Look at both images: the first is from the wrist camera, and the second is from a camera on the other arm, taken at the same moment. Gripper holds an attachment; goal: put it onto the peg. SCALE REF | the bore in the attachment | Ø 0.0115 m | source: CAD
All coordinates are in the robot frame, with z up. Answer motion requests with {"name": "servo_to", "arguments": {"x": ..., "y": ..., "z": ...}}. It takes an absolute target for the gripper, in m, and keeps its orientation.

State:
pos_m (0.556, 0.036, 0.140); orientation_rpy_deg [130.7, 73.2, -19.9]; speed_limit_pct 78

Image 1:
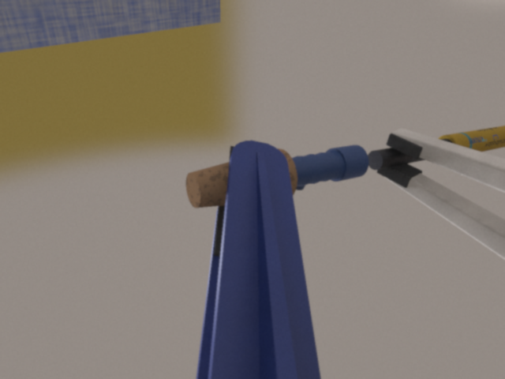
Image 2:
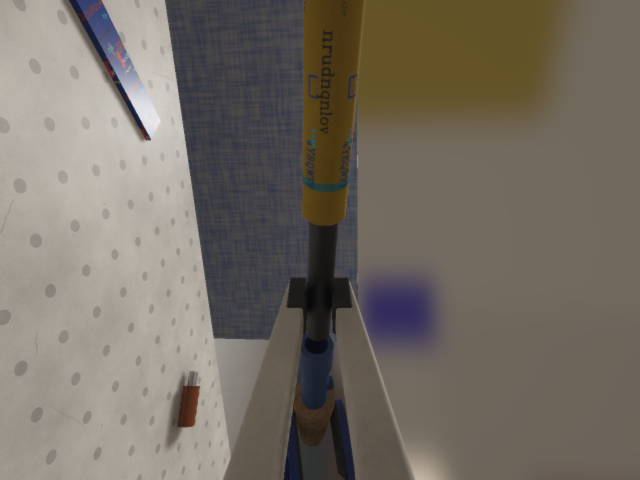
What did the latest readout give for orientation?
[130.7, 73.2, -19.9]
